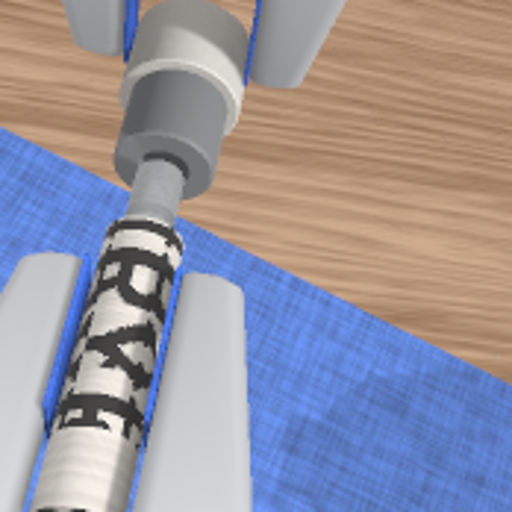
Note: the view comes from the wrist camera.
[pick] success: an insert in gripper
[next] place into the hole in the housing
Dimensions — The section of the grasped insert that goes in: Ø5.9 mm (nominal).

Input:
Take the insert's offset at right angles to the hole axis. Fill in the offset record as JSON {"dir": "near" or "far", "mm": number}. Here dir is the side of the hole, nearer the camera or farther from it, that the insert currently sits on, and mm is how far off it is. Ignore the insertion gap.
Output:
{"dir": "near", "mm": 1.4}

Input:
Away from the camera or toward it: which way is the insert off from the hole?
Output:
toward

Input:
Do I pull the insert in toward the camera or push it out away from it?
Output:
Push it out away from the camera, 1.4 mm.
